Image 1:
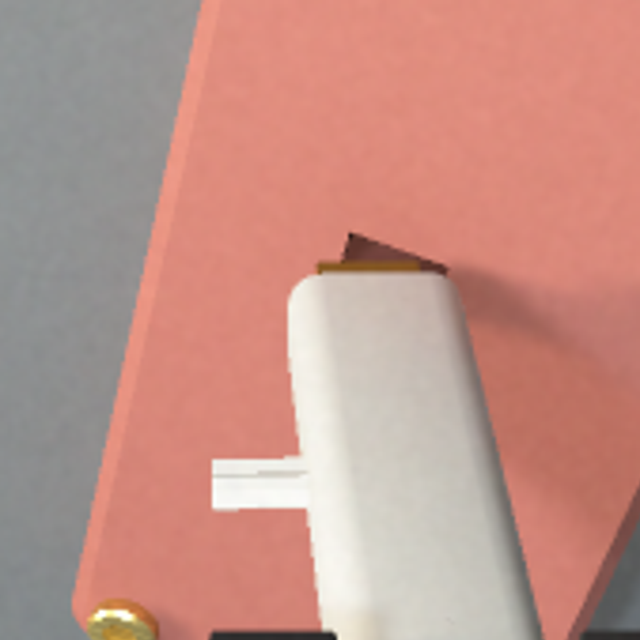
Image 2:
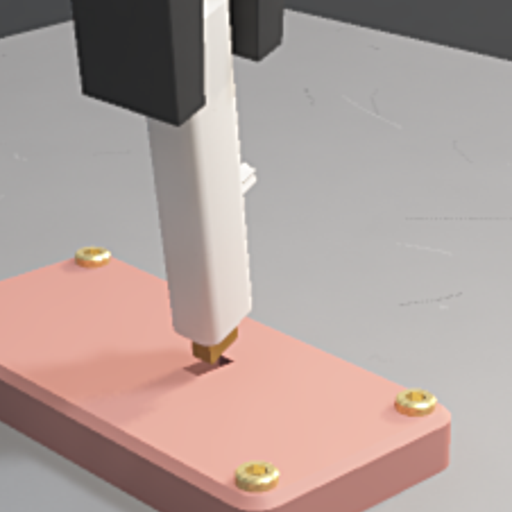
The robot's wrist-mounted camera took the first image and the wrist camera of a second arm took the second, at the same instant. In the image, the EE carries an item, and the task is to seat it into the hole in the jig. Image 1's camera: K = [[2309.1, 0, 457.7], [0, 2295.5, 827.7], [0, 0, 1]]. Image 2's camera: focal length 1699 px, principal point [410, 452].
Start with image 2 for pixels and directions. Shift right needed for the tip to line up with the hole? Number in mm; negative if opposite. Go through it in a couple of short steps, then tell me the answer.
Tip at [215, 347], hole at [208, 364]
Gap along the axis ≈ 2.7 mm
Pushed straight in, it lands at [216, 362]
Its miss has a component of 7.7 px right
Scale that way ≈ 6.02 px/mm
Offset = 7.7 / 6.02 = 1.3 mm
So: -1.3

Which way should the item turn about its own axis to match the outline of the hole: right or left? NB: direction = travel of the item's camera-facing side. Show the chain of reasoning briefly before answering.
Across its tip, its midline runs from [206, 343] to [225, 351]
Matched to the hole, that would run from [208, 342] to [223, 353]
So it's rolled about 13° right
So: Left

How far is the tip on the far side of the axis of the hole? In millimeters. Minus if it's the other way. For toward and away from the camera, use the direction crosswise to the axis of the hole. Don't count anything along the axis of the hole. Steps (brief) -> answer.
Image 2: tip at [215, 347], hole at [208, 364]
Image 1: tip at [366, 282], hole at [393, 269]
Let g be the gap along the axis, d the offset away from image 2's camera, and s the offset to the right in image 2
s ≈ 1.3 mm
In image 2 it looks 2.9 mm out along the axis: 0.9 g + 0.44 d = 2.9
In image 1 it looks -1.6 mm across the axis (right is positive): -0.63 d - 0.77 s = -1.6
Solving: g = 2.8 mm, d = 1.0 mm
So: 1.0

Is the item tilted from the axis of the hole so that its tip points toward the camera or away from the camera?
Away

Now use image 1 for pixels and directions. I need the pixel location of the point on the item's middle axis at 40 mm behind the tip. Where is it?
[420, 583]

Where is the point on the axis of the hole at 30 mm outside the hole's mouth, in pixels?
[305, 524]

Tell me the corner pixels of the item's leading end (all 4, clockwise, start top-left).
[315, 260], [417, 260], [415, 304], [315, 305]

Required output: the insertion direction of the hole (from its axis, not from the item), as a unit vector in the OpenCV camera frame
[0.19, -0.75, 0.64]

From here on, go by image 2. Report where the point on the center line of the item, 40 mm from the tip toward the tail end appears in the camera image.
[195, 155]

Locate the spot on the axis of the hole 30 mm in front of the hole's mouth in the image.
[202, 194]

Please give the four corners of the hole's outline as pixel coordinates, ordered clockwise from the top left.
[181, 368], [218, 353], [235, 361], [198, 376]

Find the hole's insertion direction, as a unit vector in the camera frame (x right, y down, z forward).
[-0.03, 0.88, 0.48]

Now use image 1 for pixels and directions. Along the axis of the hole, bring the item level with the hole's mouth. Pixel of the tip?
[373, 262]
